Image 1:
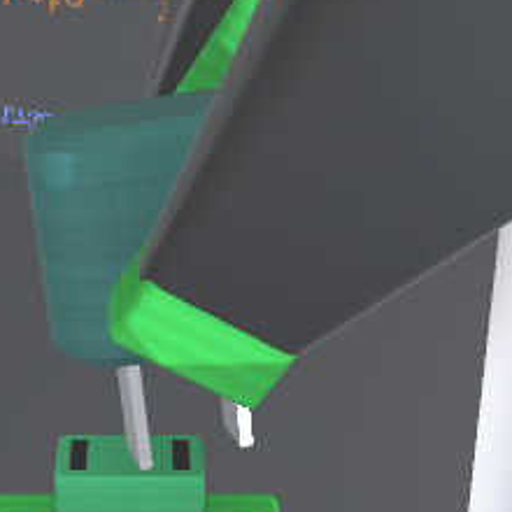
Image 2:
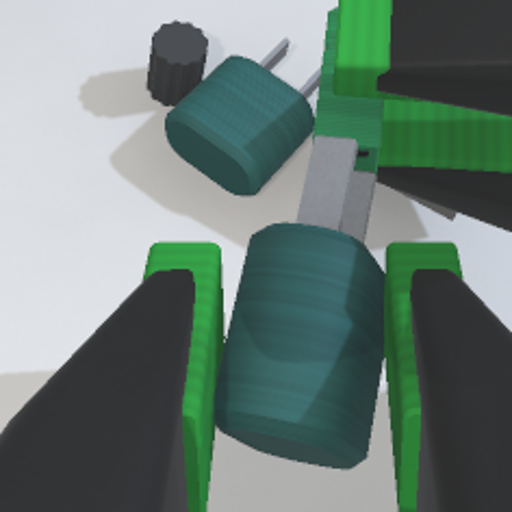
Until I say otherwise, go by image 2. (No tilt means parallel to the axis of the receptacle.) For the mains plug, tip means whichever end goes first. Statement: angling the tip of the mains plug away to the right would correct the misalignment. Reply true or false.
false

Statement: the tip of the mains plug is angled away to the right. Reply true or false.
true

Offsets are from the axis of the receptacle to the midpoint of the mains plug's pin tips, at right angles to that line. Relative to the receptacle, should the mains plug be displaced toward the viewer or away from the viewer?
Away from the viewer

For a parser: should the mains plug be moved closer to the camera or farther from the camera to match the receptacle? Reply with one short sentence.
It should be moved farther from the camera.

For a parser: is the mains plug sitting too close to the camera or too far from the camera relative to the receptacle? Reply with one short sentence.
It is too close to the camera.

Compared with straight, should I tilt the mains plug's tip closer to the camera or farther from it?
Farther from the camera.

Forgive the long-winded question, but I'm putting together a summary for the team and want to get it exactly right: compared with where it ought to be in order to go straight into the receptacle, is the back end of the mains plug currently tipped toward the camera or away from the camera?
Away

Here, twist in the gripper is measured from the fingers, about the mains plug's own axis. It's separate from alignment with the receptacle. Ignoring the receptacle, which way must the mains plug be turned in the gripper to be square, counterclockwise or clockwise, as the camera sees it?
It must be turned clockwise in the gripper.

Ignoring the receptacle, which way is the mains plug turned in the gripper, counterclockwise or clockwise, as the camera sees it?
It's turned counterclockwise in the gripper.

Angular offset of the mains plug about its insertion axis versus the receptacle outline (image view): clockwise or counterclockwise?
counterclockwise

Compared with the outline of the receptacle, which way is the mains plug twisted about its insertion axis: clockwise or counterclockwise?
It's twisted counterclockwise.
